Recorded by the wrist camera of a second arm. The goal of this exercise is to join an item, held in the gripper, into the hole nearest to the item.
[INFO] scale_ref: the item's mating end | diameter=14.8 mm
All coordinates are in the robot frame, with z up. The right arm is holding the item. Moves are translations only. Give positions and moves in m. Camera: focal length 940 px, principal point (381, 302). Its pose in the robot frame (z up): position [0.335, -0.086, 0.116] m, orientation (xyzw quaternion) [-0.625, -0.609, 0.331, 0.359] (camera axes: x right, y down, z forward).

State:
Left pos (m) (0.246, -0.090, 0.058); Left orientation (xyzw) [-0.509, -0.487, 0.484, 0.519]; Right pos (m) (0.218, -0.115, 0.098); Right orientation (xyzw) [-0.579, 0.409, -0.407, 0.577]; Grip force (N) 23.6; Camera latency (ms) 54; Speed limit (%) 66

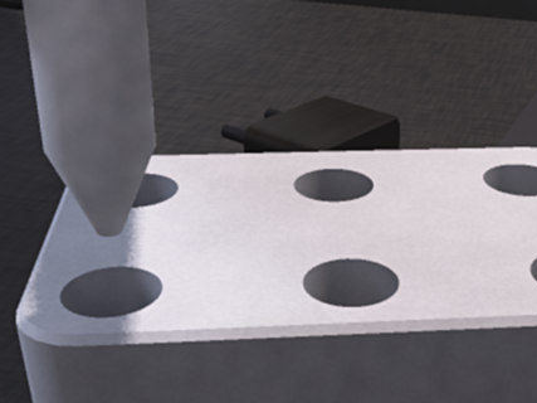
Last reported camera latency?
54 ms

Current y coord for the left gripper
-0.090 m

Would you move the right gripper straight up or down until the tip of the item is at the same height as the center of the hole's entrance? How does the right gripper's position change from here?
(0.000, 0.000, -0.015)

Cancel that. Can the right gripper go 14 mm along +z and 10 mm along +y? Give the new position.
(0.218, -0.105, 0.112)
